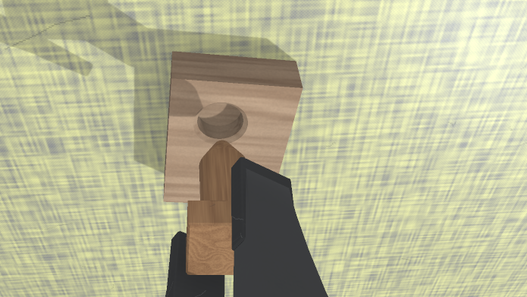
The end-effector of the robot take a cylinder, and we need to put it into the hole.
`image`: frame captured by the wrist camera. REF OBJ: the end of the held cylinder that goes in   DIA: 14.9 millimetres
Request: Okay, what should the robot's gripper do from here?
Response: It's lined up and straight, so guide it straight in.
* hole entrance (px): (220, 124)
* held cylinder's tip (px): (221, 146)
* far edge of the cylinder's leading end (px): (222, 152)
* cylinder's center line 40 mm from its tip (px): (229, 246)
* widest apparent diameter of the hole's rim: 46 px
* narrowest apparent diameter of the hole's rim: 35 px
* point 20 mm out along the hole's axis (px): (223, 166)
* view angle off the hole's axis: 40°
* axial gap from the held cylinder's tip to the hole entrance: 10.8 mm
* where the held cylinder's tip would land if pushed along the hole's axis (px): (220, 124)
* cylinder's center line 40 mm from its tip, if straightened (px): (229, 246)
